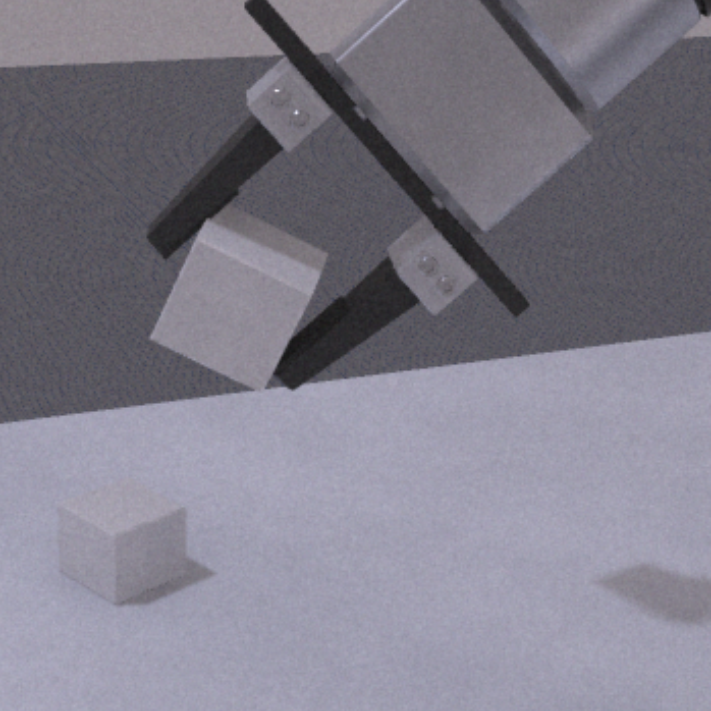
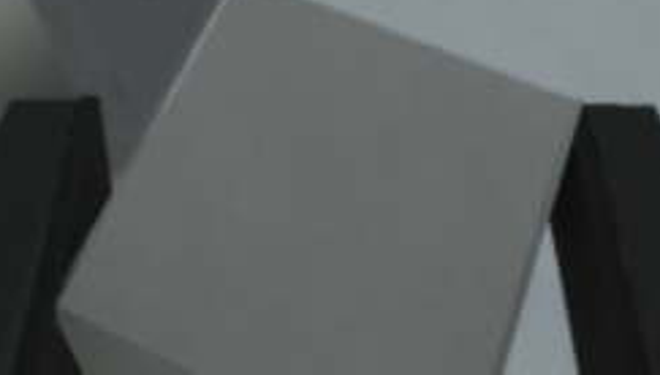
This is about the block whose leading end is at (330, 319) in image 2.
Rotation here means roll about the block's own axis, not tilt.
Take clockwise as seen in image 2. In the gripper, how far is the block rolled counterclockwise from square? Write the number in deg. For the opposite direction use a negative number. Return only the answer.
-23
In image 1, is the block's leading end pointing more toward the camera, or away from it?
toward
